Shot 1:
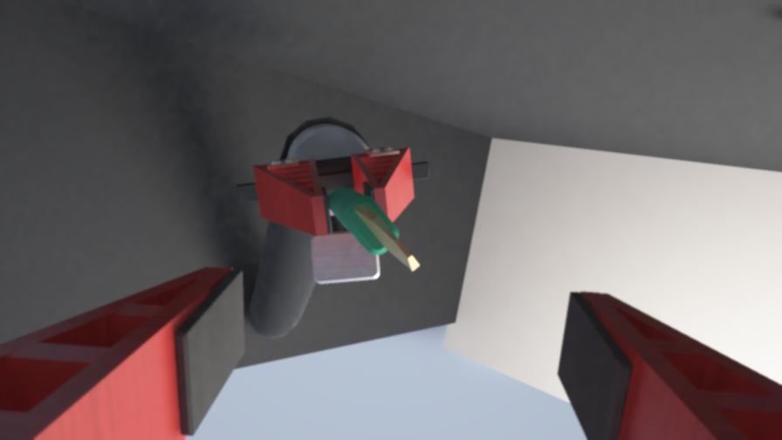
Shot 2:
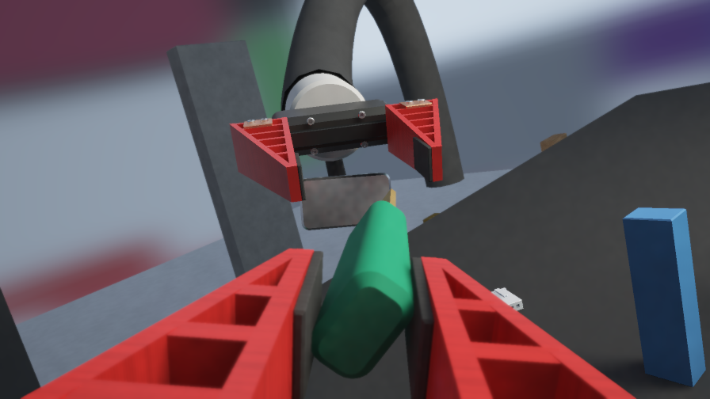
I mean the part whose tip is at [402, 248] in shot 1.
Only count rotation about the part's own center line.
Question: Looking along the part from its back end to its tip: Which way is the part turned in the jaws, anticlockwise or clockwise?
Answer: Clockwise

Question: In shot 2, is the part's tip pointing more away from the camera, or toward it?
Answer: Away

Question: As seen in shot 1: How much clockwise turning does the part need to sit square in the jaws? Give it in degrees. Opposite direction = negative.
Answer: 32

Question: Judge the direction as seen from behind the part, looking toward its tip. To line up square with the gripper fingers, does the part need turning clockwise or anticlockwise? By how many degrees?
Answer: Anticlockwise, 32°
